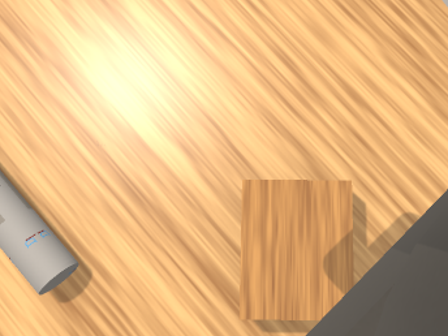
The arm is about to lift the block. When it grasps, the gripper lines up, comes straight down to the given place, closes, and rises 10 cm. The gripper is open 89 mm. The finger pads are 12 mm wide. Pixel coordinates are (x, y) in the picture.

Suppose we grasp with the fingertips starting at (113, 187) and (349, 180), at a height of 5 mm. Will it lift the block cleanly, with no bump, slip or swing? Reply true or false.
false
